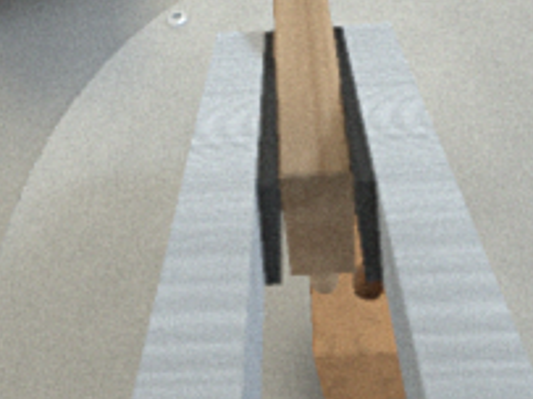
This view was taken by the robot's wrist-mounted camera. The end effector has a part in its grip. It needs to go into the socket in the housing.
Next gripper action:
Swing the part's back end 4.8° left, pivoting on its lower end. Move the part 7.3 mm right and 1.6 mm to the far side. Then guide it straight in.
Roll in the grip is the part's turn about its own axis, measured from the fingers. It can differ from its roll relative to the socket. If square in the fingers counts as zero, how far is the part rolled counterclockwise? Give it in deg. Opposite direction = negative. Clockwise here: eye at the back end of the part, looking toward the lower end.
+0.3
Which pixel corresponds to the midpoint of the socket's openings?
(355, 186)
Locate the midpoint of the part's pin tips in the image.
(315, 180)
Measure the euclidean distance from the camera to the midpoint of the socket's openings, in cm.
14.4 cm
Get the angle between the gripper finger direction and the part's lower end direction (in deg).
67.1°
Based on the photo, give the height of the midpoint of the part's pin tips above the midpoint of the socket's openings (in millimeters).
6.1 mm
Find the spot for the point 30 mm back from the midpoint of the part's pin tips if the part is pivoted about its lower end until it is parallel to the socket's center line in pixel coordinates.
(290, 65)
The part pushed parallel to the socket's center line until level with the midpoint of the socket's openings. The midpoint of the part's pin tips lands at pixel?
(319, 201)
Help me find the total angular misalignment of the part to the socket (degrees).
5.1°
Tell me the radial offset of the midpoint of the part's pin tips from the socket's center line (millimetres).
7.5 mm
